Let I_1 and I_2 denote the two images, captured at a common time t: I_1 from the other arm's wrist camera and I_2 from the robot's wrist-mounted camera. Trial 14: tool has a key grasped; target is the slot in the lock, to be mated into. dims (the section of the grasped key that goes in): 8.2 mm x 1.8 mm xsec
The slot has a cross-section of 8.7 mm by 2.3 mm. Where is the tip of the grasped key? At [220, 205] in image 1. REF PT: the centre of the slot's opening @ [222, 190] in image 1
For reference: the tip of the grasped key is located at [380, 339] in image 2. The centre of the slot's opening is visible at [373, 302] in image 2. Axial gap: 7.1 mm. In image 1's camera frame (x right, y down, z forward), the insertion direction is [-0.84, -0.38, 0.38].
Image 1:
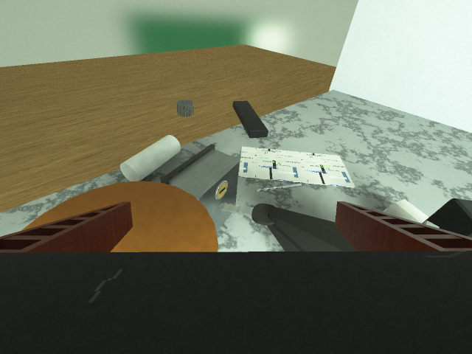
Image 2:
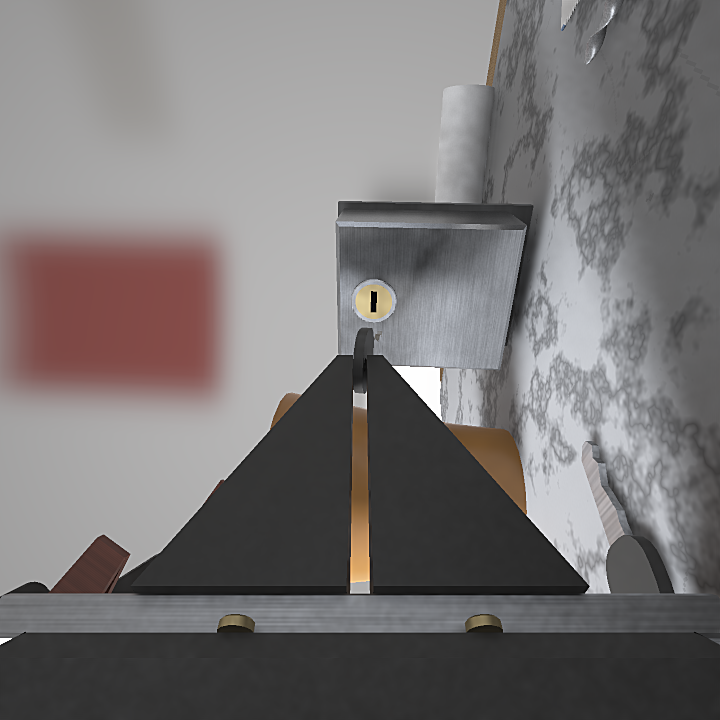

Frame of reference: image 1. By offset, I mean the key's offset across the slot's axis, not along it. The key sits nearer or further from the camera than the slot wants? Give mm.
Nearer, 5.2 mm.
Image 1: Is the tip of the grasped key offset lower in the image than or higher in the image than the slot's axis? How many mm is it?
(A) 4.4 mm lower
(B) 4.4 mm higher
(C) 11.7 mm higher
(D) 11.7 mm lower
D
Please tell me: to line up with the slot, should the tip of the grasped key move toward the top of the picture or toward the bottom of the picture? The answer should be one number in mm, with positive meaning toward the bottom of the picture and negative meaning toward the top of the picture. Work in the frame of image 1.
-11.7
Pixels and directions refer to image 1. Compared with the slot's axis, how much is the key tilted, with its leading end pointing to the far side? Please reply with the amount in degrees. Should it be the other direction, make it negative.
-4
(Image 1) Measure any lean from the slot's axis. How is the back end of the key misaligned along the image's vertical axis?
Tilted up
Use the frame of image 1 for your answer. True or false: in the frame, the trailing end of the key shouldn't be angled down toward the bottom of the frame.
False
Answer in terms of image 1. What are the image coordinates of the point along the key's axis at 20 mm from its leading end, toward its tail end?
[244, 210]
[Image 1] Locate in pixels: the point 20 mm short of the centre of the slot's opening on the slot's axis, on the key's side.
[242, 200]
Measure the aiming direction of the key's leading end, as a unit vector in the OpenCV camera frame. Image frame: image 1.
[-0.95, -0.14, 0.27]
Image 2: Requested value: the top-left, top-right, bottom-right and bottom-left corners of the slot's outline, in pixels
[370, 291], [377, 291], [376, 312], [370, 312]
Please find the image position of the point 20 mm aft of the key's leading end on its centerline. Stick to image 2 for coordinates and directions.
[372, 349]
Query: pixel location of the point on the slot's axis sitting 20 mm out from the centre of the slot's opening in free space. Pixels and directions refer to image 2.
[371, 322]
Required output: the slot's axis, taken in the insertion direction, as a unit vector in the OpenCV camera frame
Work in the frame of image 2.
[0.07, -0.47, 0.88]
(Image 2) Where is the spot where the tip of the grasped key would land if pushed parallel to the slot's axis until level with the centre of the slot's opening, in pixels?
[381, 331]
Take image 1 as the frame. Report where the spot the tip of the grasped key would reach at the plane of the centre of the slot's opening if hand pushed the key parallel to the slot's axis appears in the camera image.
[213, 201]
